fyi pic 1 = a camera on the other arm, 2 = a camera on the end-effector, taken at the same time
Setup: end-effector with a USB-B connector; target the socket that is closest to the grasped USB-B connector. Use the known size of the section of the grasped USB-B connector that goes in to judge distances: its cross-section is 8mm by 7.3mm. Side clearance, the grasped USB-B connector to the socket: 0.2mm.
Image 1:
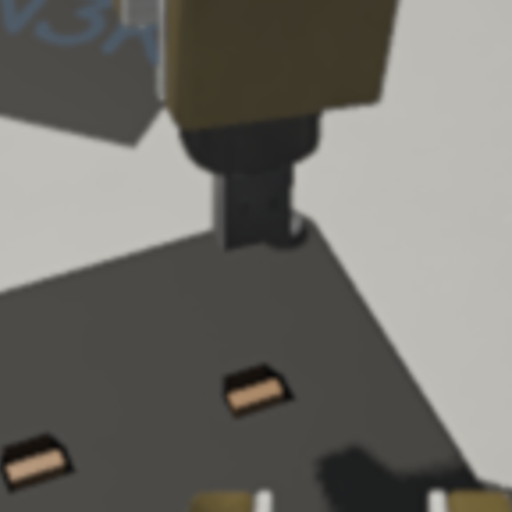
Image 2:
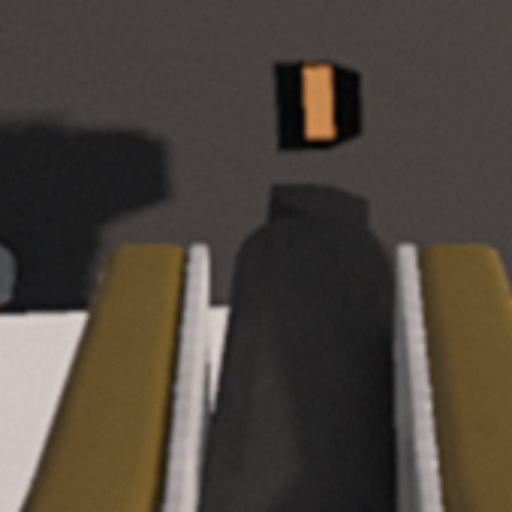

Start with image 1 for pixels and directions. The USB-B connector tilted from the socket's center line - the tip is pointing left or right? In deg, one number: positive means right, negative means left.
-5
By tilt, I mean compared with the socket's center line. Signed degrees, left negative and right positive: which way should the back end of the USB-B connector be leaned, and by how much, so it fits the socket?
-5°
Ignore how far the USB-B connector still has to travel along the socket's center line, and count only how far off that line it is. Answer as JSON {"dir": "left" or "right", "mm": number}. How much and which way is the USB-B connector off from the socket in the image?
{"dir": "right", "mm": 0.8}
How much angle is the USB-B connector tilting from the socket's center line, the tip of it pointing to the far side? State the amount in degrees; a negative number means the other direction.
1
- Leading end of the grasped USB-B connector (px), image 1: (247, 225)
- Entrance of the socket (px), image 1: (254, 389)
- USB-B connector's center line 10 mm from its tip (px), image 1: (248, 155)
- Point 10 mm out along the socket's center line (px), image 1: (249, 333)
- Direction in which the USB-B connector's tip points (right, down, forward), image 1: [-0.07, 0.63, 0.77]
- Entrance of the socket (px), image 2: (318, 105)
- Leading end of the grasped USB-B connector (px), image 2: (320, 231)
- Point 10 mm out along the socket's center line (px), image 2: (318, 144)
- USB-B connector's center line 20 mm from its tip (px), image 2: (310, 368)
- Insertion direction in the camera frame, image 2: [0.01, -0.37, 0.93]
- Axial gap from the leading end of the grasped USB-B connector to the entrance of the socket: 27.0 mm
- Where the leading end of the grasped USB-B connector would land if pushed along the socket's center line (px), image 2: (319, 114)
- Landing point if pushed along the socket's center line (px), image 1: (260, 387)
